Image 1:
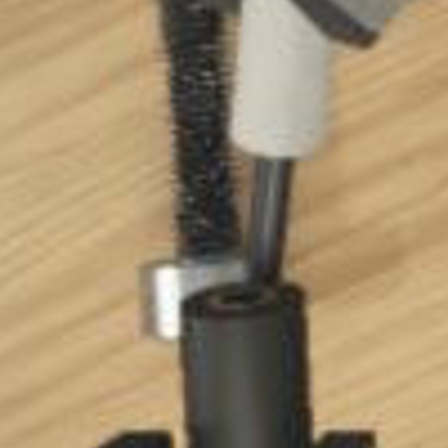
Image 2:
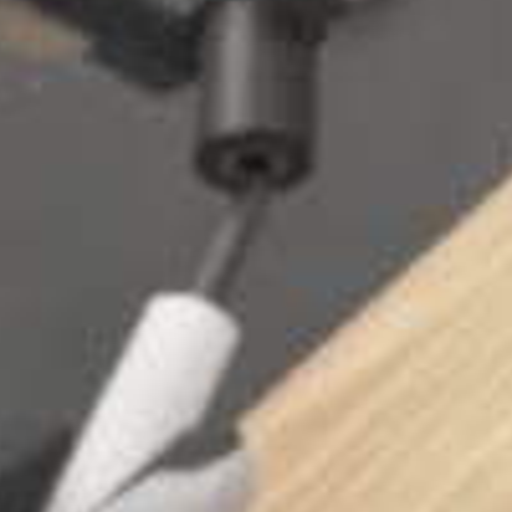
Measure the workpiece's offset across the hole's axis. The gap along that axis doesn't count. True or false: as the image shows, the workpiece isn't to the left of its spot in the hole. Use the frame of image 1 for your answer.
True
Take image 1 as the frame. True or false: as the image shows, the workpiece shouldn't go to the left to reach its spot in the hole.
False
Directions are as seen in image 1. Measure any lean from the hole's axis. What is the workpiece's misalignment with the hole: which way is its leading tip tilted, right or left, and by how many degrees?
Left, 7 degrees
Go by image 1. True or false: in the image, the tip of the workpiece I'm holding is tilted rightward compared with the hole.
False
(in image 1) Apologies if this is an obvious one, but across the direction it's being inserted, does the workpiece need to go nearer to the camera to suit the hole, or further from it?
nearer
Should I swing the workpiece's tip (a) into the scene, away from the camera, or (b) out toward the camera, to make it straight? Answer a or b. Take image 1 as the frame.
b
